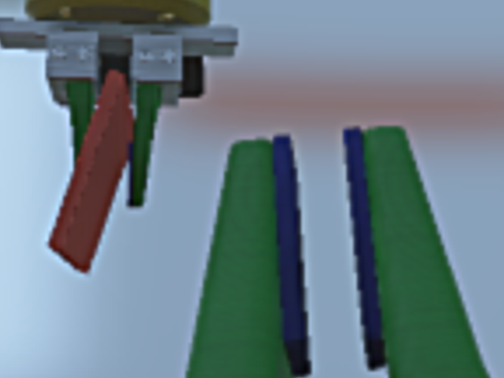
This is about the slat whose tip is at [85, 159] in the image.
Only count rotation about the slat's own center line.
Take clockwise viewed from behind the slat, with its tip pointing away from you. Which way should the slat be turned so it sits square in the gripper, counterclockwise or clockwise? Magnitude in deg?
Clockwise, 18°
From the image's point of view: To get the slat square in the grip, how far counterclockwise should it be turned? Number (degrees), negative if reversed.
18
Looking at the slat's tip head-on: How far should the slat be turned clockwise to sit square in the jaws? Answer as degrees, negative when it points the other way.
-18
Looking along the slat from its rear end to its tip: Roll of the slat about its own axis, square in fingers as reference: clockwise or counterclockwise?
Counterclockwise
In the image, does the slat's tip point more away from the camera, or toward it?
Toward
